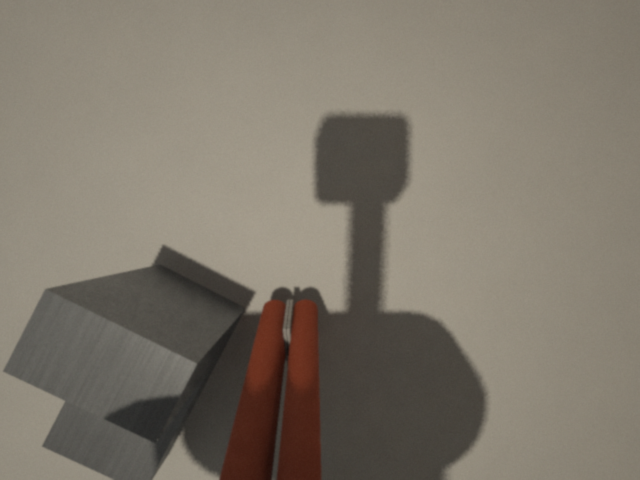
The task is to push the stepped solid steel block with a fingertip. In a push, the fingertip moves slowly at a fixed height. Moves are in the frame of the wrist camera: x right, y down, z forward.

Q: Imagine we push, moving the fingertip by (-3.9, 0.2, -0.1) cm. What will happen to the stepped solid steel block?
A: It slides, and turns counterclockwise by about 15° (seen from above).

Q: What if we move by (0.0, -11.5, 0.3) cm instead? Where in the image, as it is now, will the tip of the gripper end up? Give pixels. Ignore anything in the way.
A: (291, 77)

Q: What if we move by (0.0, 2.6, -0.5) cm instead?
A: (289, 379)

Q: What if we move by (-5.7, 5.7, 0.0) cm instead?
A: (170, 440)

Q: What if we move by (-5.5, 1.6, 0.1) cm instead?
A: (175, 350)
